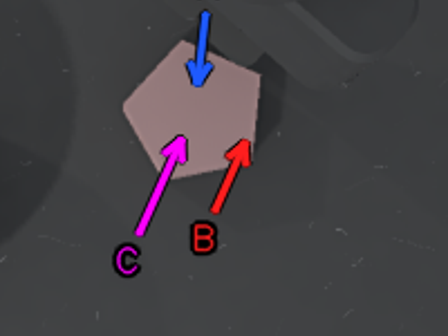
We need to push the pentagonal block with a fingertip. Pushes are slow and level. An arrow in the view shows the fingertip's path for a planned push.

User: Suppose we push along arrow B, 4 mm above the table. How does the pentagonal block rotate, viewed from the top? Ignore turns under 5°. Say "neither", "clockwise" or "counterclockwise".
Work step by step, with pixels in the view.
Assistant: The push goes from (215, 210) to (244, 143).
In the view, it goes mostly up.
The center of mass is at (194, 114).
The push's line passes right of the center of mass.
Pushing up, right of the center of mass, turns it counterclockwise.
Answer: counterclockwise
